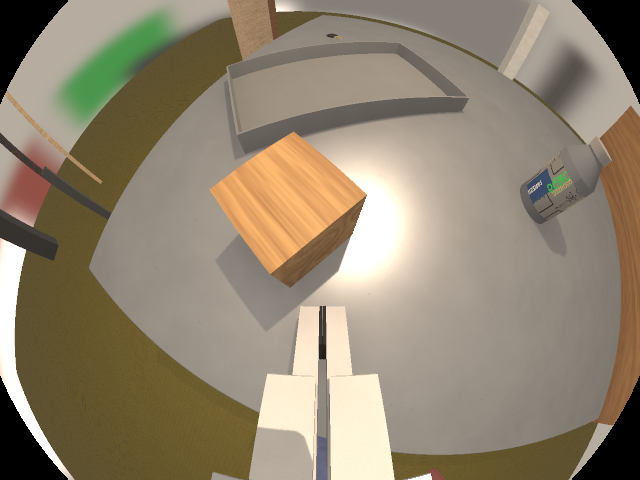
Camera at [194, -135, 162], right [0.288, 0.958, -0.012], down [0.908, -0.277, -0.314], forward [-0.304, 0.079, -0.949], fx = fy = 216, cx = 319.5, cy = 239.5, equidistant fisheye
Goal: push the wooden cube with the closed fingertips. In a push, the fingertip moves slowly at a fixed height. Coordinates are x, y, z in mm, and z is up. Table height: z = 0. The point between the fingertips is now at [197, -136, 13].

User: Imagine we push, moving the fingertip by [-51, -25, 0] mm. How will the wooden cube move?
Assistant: It slides, and turns clockwise by about 35° (seen from above).

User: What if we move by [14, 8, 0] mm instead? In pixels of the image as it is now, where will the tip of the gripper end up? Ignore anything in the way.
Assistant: [339, 329]

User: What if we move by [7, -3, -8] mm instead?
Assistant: [321, 324]

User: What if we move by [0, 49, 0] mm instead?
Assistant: [388, 292]

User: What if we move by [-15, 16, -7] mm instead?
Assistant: [337, 287]

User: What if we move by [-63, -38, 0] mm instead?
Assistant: [250, 244]
